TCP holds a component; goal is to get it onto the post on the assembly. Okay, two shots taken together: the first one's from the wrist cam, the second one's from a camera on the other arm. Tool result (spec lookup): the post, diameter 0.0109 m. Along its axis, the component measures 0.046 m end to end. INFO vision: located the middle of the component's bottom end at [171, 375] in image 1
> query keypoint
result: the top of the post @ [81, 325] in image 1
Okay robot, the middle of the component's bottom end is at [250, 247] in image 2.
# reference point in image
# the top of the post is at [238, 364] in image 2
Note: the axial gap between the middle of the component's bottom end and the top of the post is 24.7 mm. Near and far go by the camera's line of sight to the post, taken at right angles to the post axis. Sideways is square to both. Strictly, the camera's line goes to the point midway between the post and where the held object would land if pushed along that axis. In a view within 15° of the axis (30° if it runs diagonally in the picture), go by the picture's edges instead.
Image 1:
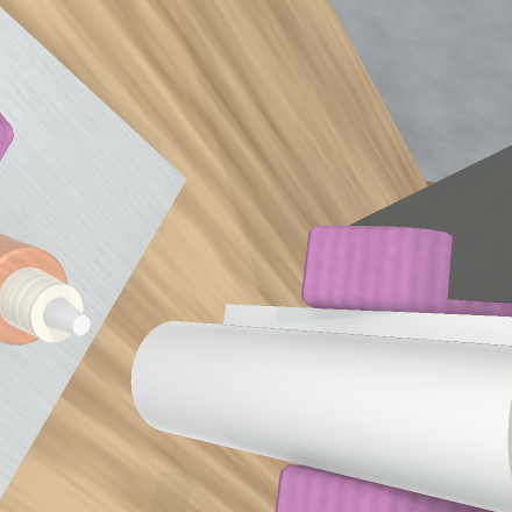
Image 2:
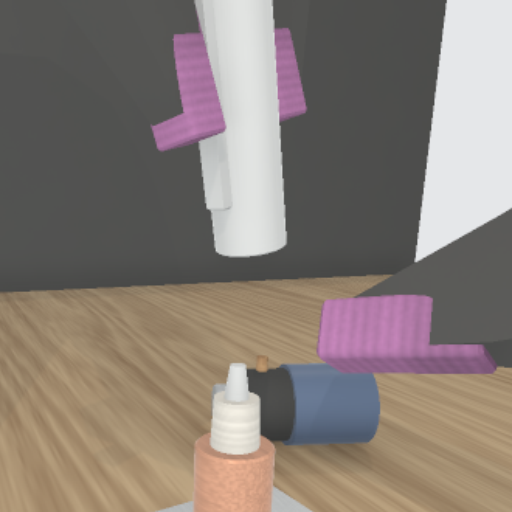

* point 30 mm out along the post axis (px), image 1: [208, 390]
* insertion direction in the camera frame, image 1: [-0.61, -0.16, 0.78]
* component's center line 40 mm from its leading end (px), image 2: [231, 15]
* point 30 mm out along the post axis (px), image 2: [244, 219]
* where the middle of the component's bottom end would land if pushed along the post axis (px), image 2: [245, 366]
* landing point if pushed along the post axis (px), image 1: [71, 324]

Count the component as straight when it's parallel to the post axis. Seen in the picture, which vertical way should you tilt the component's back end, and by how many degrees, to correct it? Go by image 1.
Down, 12°

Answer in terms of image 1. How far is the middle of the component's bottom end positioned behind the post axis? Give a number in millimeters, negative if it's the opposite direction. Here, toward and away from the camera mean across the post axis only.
-2
